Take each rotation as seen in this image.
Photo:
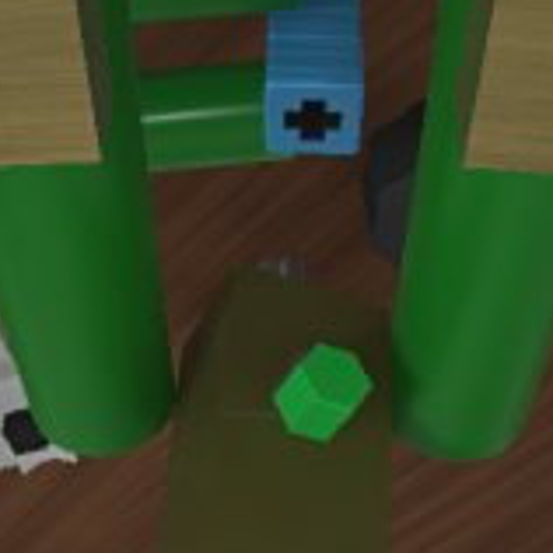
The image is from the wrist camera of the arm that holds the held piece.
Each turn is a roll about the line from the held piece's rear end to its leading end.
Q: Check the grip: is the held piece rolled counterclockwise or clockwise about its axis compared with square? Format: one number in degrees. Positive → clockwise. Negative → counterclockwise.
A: 22.5

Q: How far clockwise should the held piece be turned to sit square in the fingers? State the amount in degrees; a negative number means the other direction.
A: -22.5
